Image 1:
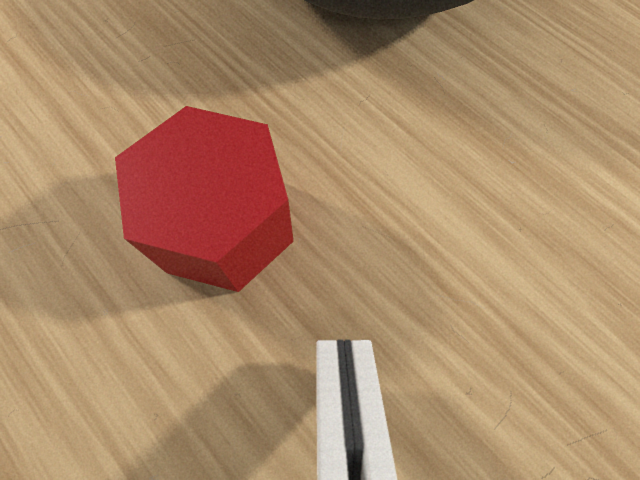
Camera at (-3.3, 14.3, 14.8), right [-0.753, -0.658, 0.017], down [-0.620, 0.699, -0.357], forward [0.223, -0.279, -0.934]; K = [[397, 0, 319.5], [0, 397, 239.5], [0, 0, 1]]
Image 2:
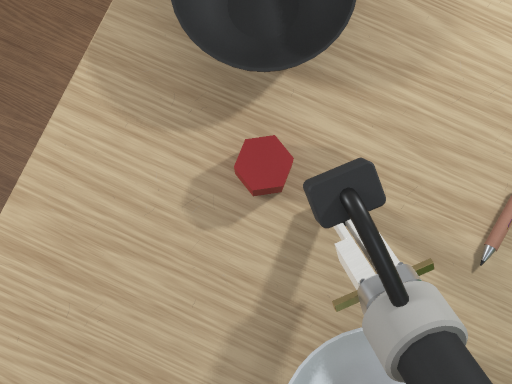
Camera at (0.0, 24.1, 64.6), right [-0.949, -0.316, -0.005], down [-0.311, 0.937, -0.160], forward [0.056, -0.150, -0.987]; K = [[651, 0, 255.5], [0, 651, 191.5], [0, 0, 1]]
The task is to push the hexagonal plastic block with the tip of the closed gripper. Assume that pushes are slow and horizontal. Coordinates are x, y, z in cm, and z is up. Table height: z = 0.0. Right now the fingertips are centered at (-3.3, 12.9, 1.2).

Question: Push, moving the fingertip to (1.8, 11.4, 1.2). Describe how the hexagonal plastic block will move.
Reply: It slides, and turns counterclockwise by about 10° (seen from above).
